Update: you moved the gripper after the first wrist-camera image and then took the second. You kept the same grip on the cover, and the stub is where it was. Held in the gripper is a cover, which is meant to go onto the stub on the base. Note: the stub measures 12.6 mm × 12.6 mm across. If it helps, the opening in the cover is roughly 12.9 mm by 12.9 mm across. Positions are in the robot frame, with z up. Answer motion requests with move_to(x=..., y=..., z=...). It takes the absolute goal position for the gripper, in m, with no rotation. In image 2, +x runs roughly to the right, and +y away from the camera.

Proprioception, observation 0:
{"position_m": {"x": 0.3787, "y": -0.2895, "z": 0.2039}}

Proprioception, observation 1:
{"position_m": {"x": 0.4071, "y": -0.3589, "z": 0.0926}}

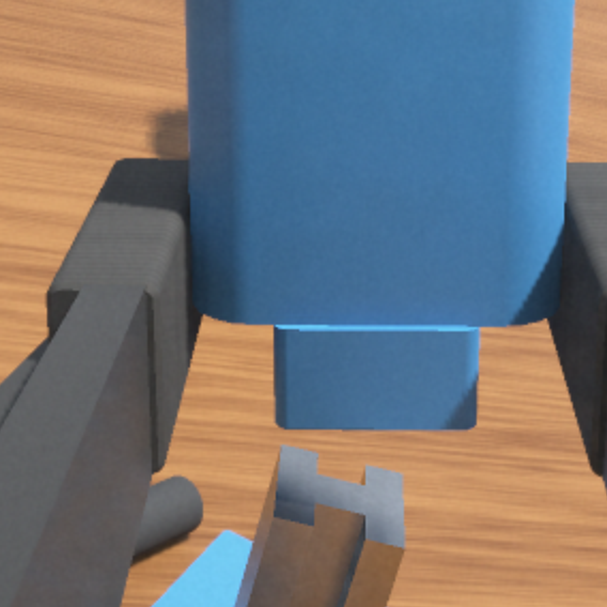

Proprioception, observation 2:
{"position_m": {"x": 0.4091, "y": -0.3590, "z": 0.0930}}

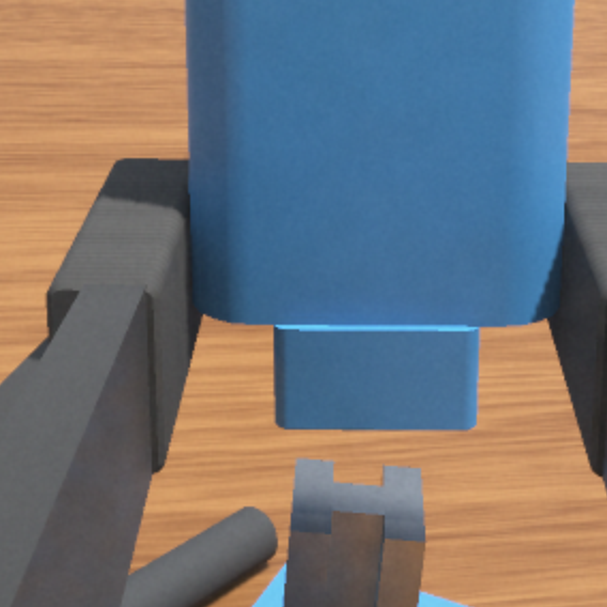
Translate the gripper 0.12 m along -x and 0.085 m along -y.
move_to(x=0.2891, y=-0.4440, z=0.0930)

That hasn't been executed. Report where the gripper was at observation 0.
{"x": 0.3787, "y": -0.2895, "z": 0.2039}

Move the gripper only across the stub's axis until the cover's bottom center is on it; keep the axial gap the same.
move_to(x=0.4084, y=-0.3636, z=0.0930)
